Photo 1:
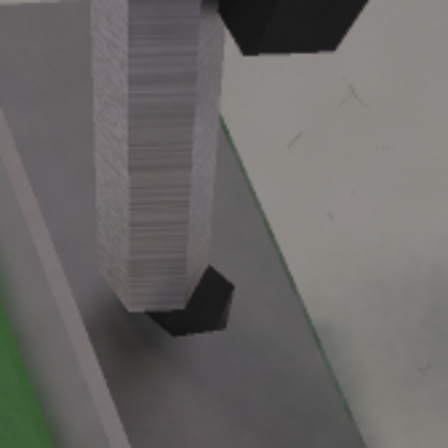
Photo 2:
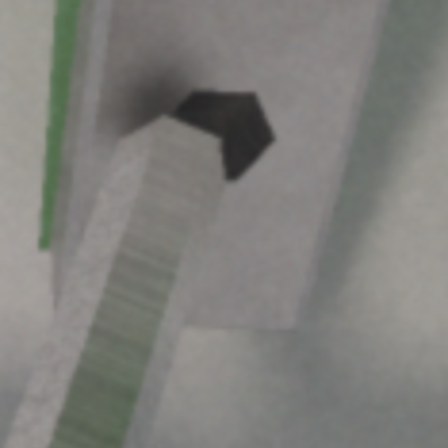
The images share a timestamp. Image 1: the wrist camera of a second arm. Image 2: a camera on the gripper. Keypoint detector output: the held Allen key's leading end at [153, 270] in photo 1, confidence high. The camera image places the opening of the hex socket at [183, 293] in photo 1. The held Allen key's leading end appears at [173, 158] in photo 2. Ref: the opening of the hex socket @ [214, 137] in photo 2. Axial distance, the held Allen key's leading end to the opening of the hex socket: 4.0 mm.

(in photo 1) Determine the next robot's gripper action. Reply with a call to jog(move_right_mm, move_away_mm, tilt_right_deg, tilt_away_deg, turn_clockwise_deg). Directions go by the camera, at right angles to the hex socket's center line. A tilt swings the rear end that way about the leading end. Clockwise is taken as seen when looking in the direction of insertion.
jog(3.3, 2.1, 8, 15, -14)
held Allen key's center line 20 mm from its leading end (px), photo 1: [155, 163]
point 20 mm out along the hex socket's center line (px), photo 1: [240, 155]
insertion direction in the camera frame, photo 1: [-0.33, 0.53, 0.78]
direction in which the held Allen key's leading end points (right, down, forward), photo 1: [-0.12, 0.37, 0.92]
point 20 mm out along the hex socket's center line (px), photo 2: [241, 278]
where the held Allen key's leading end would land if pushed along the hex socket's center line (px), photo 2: [169, 133]
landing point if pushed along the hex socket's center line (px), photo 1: [143, 296]

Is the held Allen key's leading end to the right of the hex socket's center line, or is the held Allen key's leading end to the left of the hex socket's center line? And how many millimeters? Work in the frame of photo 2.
left, 3.7 mm

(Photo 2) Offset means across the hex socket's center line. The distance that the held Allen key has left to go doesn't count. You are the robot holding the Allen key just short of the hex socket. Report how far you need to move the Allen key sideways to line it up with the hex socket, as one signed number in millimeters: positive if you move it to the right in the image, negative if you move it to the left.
+3.7 mm
